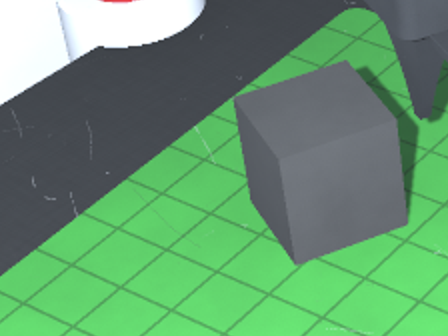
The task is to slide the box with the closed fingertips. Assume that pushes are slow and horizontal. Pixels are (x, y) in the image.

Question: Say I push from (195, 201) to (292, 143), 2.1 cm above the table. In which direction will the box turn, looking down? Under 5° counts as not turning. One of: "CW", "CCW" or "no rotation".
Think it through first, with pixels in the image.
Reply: In the image, it goes mostly right.
The center of mass is at (321, 161). Projected to the push's height, it's at (324, 182).
The push's line passes above the center of mass.
Pushing right, above the center of mass, turns it clockwise.
Answer: CW
